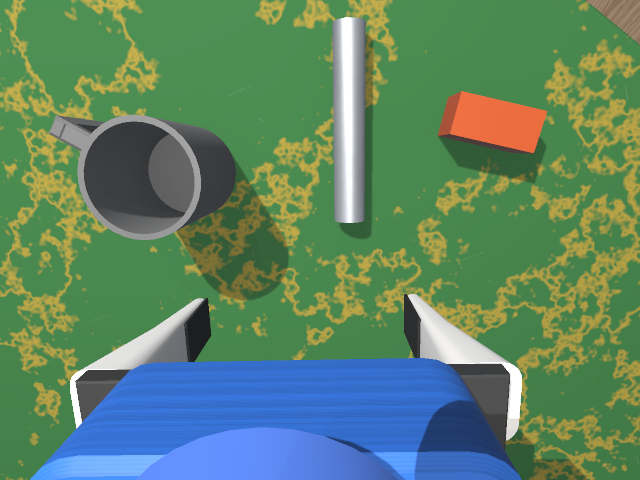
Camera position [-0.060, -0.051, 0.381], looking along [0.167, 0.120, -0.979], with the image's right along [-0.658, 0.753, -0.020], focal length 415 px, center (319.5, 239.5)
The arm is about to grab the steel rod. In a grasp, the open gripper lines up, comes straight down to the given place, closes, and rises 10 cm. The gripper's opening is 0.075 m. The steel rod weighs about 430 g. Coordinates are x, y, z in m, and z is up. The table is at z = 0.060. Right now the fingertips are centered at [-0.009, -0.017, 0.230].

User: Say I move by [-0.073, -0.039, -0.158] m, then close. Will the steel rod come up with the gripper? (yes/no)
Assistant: yes

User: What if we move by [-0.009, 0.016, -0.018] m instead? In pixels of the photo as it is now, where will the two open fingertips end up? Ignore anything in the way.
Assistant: [263, 309] and [438, 305]

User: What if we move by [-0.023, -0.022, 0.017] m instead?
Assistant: [185, 244] and [412, 239]
